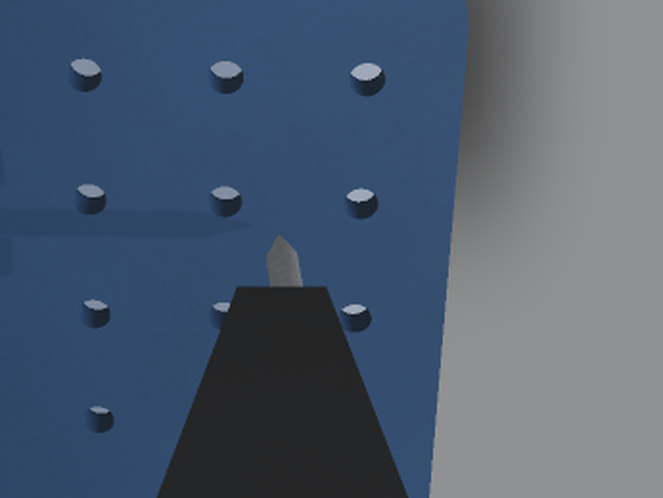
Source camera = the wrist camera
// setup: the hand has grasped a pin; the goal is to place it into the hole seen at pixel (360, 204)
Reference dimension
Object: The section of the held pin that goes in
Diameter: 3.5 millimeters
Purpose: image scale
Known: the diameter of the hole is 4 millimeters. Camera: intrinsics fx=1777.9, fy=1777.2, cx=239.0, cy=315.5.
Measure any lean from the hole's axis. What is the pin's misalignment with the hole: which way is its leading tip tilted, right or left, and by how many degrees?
Left, 4 degrees
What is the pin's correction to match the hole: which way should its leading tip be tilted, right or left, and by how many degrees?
Right, 4 degrees
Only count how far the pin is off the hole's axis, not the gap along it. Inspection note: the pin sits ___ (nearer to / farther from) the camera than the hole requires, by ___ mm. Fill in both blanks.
Farther from, 2 mm
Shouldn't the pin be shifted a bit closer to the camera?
Yes
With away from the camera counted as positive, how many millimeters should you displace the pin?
-2 mm
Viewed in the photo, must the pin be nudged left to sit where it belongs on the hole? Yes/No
No
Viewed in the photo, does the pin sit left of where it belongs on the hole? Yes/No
Yes
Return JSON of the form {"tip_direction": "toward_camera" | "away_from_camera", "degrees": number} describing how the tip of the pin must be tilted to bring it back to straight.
{"tip_direction": "toward_camera", "degrees": 3}
